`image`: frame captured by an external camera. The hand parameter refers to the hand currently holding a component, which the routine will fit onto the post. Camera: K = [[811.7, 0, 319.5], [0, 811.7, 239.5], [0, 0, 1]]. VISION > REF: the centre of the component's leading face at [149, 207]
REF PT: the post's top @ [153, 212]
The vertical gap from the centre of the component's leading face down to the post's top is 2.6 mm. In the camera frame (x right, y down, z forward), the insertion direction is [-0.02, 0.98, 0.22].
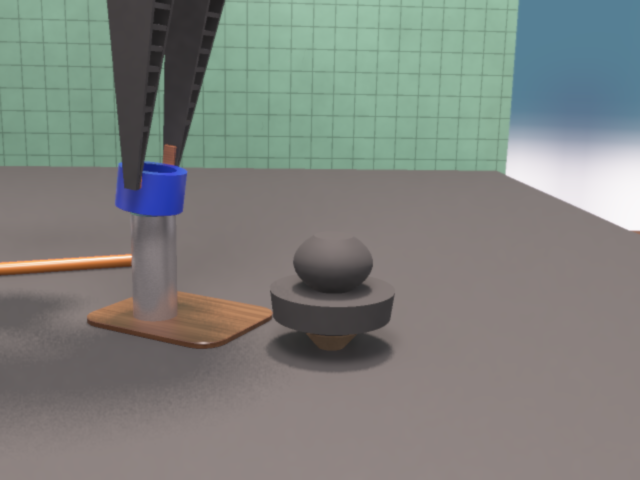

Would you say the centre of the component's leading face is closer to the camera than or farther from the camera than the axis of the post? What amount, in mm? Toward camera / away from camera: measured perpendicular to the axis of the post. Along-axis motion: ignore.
Unclear from this view: probably between 9.0 mm closer and 2.0 mm farther. A closer look or another angle would help.
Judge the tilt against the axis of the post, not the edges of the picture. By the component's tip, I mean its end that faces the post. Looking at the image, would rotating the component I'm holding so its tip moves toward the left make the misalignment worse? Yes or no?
Yes
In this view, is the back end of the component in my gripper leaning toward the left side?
No
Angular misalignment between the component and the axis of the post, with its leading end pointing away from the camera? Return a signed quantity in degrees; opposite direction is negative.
3
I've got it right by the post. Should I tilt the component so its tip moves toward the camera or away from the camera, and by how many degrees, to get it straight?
Tip toward the camera, 3°
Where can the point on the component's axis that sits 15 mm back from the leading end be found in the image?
[152, 177]
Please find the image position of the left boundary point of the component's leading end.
[114, 204]
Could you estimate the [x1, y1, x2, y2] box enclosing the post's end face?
[130, 208, 175, 216]
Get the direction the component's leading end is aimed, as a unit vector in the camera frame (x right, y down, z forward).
[-0.15, 0.96, 0.24]
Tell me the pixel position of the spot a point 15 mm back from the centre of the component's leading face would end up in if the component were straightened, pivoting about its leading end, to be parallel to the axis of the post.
[148, 177]
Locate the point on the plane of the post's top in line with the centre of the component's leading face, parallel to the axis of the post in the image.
[149, 213]
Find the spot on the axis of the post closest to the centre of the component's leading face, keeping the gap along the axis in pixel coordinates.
[153, 207]
